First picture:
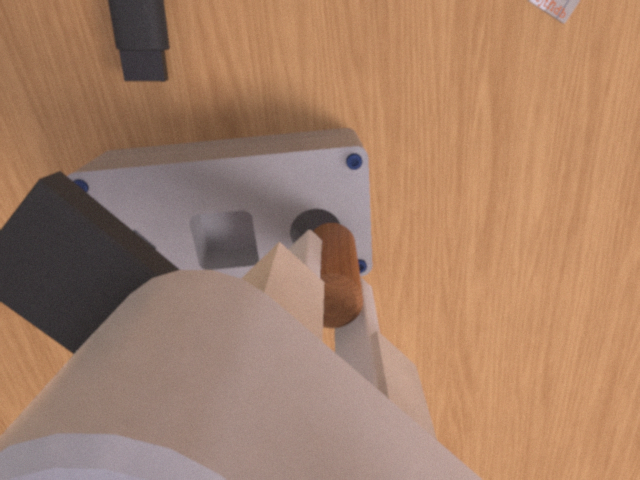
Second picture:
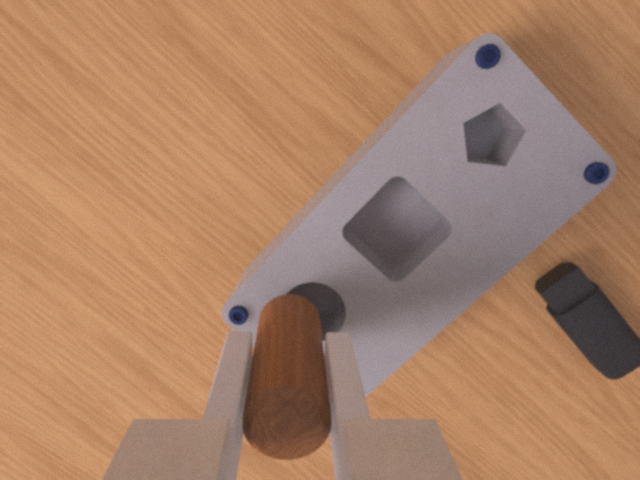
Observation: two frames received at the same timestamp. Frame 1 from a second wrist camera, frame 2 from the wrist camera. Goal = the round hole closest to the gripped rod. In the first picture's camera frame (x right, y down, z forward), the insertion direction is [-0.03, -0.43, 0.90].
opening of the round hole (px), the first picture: [316, 232]
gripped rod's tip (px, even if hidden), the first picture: [331, 243]
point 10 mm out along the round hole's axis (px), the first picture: [316, 243]
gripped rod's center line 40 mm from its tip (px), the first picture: [331, 289]
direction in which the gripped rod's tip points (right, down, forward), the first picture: [0.03, -0.36, 0.93]
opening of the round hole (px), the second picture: [312, 312]
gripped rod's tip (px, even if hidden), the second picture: [289, 319]
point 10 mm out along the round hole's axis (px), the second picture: [311, 327]
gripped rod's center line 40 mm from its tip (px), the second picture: [287, 400]
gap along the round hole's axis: 2.1 mm
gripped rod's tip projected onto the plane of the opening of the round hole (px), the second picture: [290, 316]
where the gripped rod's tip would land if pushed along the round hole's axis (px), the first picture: [331, 241]
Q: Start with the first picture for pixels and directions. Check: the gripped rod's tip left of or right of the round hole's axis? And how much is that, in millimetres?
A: right, 5.9 mm
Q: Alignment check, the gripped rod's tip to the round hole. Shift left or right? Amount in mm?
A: left, 5.9 mm
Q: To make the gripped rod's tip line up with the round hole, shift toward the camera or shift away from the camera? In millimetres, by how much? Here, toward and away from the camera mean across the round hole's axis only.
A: toward, 4.5 mm
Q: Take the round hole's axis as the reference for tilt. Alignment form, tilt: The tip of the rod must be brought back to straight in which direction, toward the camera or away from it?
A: The tip must be brought back 5° toward the camera.
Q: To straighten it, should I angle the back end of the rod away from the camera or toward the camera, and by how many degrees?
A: Away from the camera, 5 degrees
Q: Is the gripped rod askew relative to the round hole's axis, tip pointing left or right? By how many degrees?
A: right, 3°
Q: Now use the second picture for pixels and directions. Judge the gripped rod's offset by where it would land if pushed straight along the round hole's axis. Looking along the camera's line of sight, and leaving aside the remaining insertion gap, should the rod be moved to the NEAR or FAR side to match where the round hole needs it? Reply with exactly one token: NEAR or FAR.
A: NEAR
